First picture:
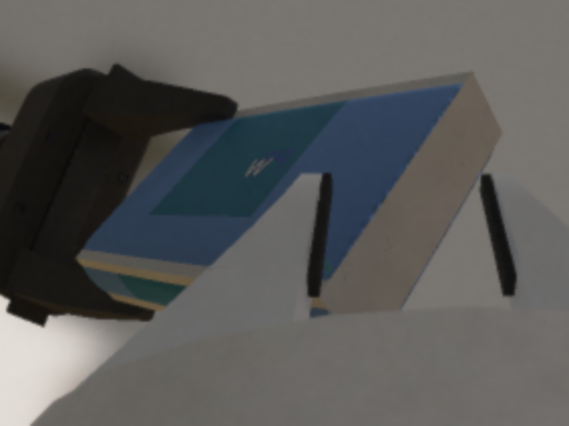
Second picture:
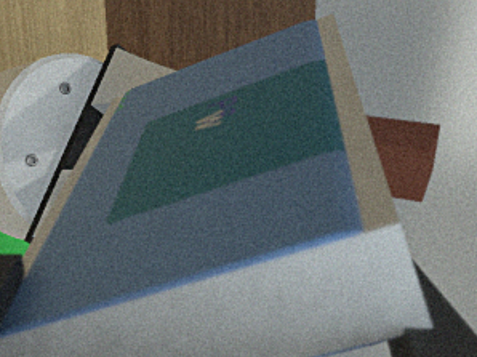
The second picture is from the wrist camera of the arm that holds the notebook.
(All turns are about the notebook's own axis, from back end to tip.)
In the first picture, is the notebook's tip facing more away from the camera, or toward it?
toward

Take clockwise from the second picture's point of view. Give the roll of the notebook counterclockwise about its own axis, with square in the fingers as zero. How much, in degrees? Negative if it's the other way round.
22
